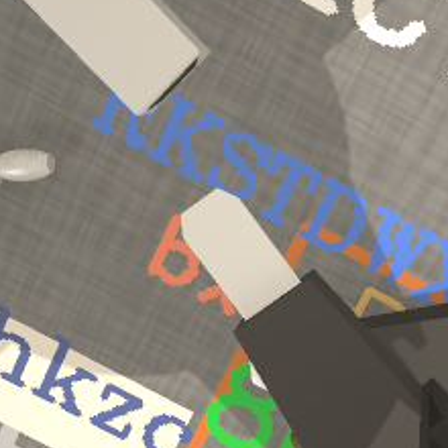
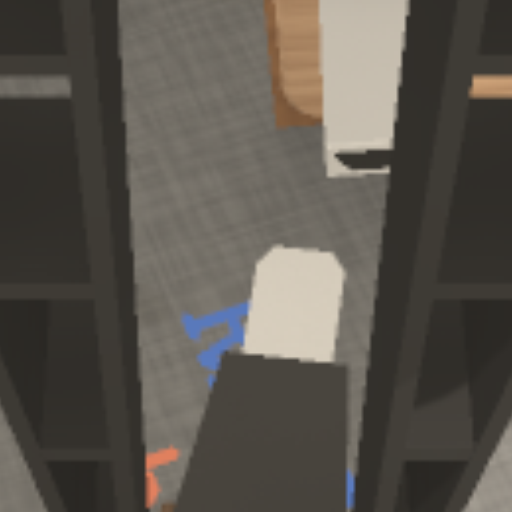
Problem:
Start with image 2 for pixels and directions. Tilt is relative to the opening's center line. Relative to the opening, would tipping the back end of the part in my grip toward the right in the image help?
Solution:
Yes
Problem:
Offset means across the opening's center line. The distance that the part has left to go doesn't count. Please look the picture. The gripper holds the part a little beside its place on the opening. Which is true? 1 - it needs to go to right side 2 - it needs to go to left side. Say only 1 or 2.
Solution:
1
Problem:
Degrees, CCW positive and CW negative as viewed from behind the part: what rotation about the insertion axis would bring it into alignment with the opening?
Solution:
6°
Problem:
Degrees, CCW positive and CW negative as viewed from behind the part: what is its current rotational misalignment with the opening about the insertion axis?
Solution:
-6°
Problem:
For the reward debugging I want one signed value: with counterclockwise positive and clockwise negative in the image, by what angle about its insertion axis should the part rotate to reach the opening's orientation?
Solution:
6°
